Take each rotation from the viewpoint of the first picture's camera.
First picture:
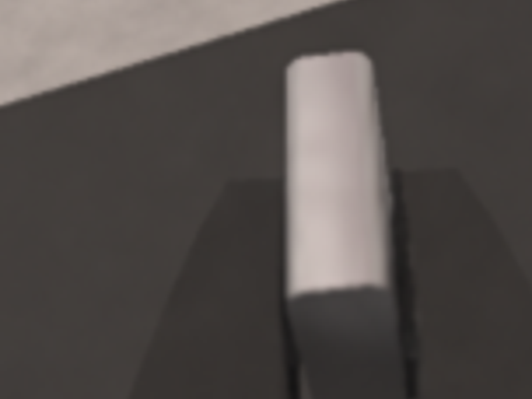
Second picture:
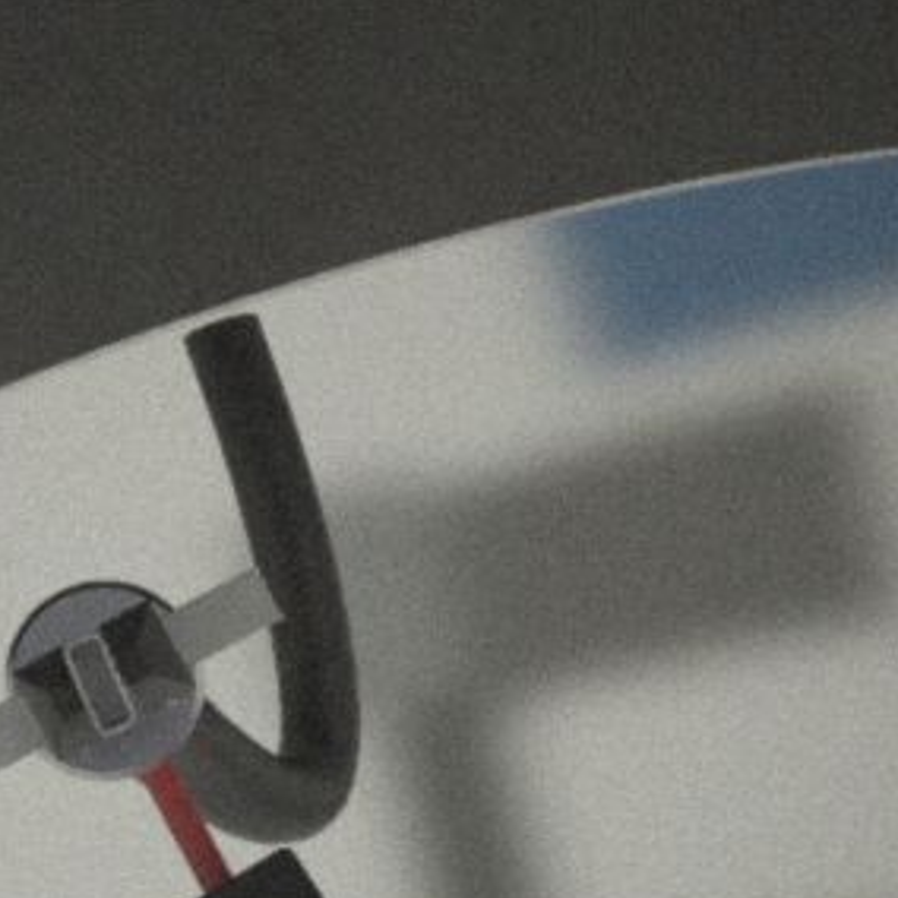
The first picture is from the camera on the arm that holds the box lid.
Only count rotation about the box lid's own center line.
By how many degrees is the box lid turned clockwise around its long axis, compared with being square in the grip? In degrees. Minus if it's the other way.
-5

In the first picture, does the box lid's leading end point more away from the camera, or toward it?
Away
